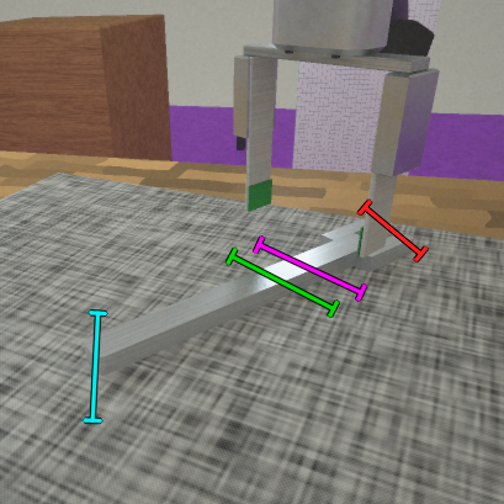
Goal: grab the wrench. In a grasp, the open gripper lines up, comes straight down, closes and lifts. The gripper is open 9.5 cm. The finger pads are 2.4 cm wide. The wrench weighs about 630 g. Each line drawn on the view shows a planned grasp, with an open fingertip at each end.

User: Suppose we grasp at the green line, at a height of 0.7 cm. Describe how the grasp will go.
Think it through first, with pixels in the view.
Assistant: Open fingertips: (231, 256) and (333, 308)
Way in: clear.
The fingers overlap it by 0.6 cm from their tips.
Width at the pads: 2.2 cm
Once gripped, the pads press on it head-on.
Weight: about 630 g
Center of mass: (277, 280), 0.0 cm horizontally from the middle of where it's gripped
The pads can hold that.
Answer: It's held firmly, and lifts cleanly.
